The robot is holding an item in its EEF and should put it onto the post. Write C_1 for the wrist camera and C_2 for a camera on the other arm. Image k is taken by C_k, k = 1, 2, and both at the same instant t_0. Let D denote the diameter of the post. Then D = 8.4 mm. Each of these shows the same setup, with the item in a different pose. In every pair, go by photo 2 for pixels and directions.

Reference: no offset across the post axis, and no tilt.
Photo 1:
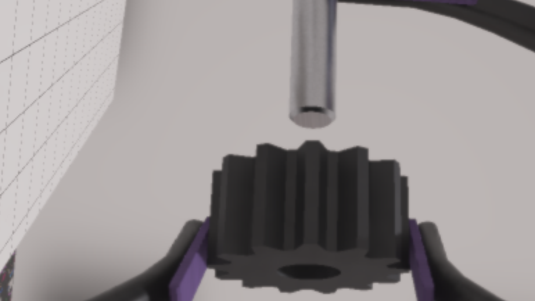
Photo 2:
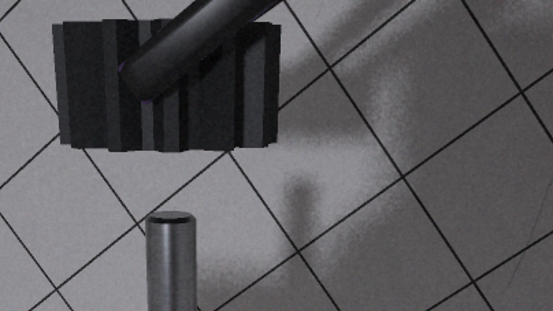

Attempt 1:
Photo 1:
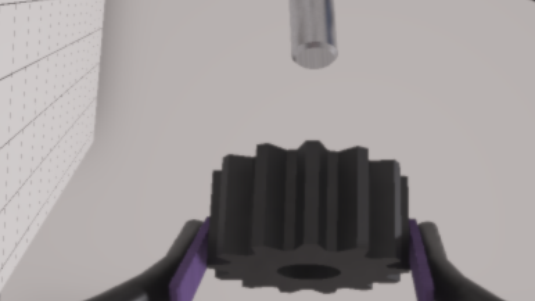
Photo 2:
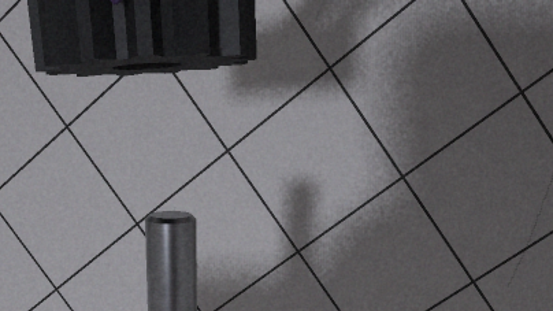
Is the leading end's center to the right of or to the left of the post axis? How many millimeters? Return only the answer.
left, 3 mm
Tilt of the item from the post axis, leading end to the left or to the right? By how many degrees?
right, 3°
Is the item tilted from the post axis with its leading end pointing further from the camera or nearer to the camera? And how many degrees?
nearer, 4°
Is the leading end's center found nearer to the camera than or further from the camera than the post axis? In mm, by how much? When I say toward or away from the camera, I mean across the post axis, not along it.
further, 2 mm
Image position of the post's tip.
(170, 214)
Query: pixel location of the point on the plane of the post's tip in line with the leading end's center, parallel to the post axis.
(151, 212)
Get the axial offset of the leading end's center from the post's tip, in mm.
22 mm

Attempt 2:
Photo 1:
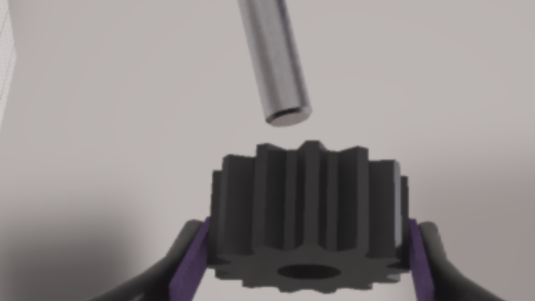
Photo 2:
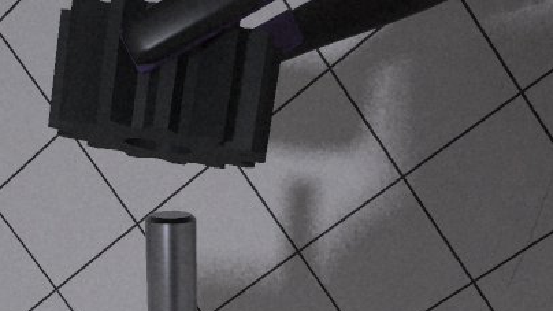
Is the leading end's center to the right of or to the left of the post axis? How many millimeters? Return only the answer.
left, 2 mm
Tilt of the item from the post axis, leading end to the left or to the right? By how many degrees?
left, 9°
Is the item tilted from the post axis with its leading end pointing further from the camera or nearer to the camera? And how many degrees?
nearer, 14°
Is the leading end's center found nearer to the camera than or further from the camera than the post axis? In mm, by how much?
nearer, 1 mm
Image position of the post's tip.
(170, 214)
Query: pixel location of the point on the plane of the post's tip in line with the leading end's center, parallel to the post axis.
(159, 215)
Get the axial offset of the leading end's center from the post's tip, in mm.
11 mm

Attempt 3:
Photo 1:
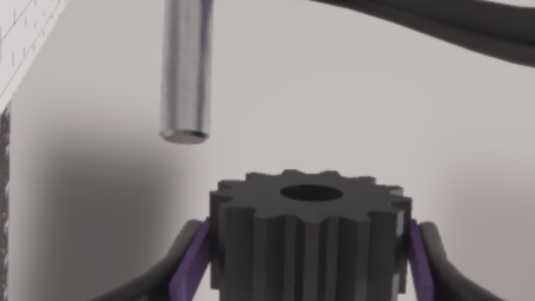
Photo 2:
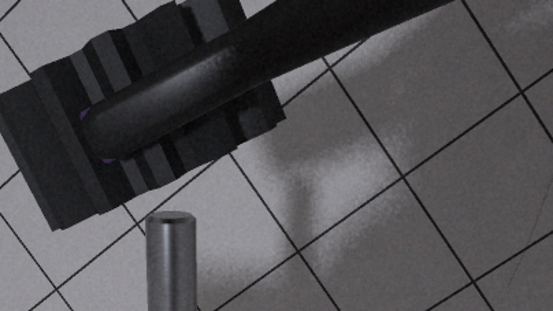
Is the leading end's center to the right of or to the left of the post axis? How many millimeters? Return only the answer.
0 mm
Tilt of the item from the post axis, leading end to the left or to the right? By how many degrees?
right, 25°
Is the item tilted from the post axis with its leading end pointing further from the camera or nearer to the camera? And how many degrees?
nearer, 4°
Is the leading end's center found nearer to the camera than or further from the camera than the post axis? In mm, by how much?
nearer, 22 mm
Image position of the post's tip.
(170, 214)
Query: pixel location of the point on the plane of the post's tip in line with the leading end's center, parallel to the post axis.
(168, 242)
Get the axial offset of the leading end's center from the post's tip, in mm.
9 mm
